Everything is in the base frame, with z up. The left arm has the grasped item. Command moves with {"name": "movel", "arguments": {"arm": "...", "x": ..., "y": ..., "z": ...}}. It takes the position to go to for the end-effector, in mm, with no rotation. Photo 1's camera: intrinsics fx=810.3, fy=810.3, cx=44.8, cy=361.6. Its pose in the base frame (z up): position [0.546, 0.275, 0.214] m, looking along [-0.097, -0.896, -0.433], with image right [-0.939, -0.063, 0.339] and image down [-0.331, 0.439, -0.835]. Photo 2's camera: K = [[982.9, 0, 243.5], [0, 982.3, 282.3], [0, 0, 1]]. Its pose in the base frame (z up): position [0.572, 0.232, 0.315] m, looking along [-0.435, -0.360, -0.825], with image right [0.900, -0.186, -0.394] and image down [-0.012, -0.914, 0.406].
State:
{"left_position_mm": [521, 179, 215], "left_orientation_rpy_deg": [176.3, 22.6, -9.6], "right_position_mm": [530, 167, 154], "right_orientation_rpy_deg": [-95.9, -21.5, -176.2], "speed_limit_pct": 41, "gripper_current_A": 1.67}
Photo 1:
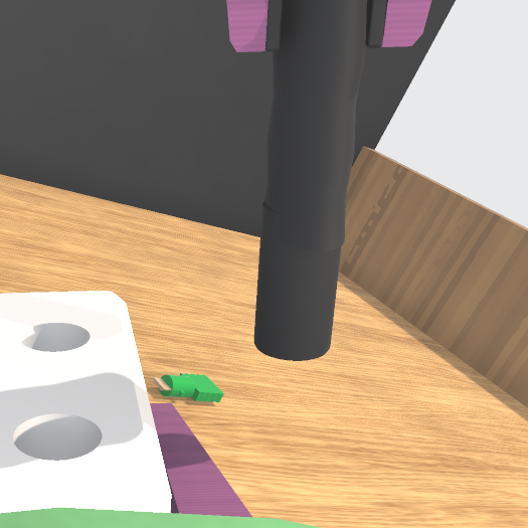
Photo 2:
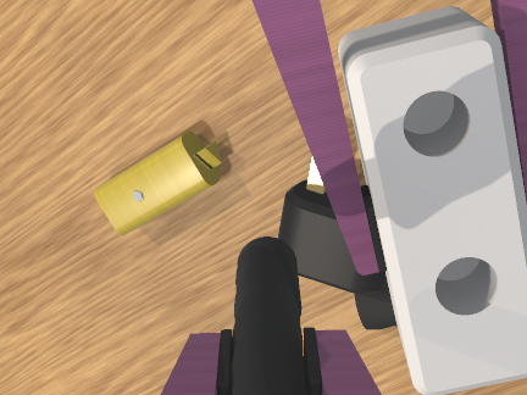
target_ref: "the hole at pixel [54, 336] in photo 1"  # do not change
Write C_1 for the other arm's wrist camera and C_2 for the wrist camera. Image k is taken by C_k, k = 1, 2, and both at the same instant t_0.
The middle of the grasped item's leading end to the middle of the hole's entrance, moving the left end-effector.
{"name": "movel", "arguments": {"arm": "left", "x": 549, "y": 168, "z": 200}}
